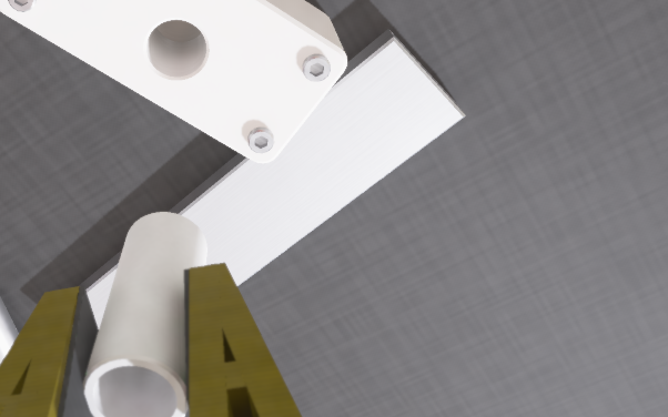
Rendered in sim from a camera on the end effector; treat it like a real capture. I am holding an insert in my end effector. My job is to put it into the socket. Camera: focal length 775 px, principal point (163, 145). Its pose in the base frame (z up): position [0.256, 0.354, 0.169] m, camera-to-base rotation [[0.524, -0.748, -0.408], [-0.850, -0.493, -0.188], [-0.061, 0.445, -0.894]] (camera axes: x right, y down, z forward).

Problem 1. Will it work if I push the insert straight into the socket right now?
No. Swing the insert's rear end 3.4° to the right, pivoting on its tip. Move the insert 2.1 mm to the left and 6.7 mm toward the viewer. Then guide it straight in.
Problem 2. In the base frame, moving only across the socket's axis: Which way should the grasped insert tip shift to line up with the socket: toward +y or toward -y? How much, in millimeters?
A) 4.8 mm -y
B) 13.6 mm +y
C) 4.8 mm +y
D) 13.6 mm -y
C
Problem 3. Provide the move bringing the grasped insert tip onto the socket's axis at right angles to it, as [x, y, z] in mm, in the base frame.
[5.1, 4.8, 0.0]
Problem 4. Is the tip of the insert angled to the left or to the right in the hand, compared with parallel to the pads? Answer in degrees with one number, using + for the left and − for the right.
-5.9
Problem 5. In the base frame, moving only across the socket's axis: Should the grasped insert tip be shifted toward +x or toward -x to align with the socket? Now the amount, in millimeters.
5.1 mm +x
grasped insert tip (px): (166, 247)
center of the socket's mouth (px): (176, 49)
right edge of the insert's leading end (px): (206, 253)
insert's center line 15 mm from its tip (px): (151, 318)
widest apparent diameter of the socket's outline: 61 px
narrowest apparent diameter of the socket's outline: 57 px
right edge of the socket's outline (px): (206, 53)
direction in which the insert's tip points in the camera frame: [0.12, -0.44, 0.89]
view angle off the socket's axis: 19.6°
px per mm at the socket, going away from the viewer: 4.8
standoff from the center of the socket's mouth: 59.3 mm
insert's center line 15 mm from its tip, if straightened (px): (158, 320)
